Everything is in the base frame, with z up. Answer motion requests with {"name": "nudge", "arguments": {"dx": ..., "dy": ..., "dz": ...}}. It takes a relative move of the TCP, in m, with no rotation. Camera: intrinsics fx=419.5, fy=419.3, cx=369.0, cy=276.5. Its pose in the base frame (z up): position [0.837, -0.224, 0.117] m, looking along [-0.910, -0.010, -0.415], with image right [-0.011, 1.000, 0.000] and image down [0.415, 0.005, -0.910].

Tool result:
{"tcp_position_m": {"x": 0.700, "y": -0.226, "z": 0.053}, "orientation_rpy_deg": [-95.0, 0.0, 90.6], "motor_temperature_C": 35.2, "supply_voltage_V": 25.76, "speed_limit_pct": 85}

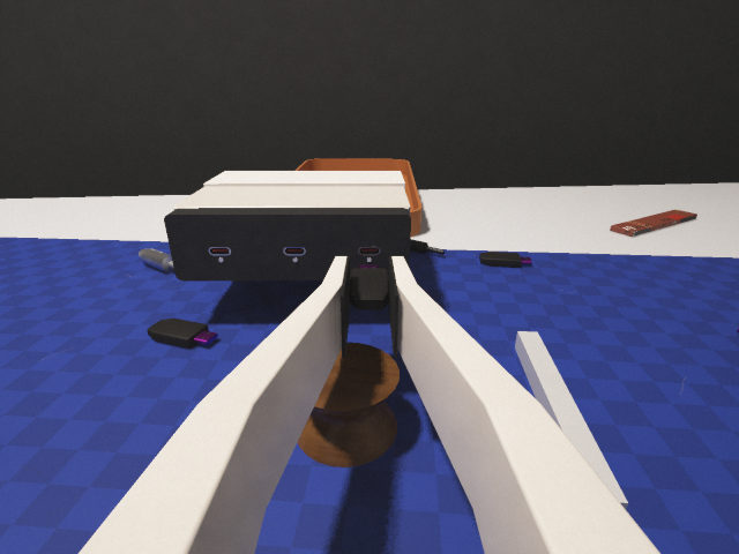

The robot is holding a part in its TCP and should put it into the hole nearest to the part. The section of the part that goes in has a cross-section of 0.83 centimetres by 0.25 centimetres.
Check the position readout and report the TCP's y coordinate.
-0.226
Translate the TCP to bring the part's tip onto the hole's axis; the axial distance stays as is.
{"name": "nudge", "arguments": {"dx": 0.000, "dy": 0.000, "dz": 0.000}}
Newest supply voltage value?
25.76 V
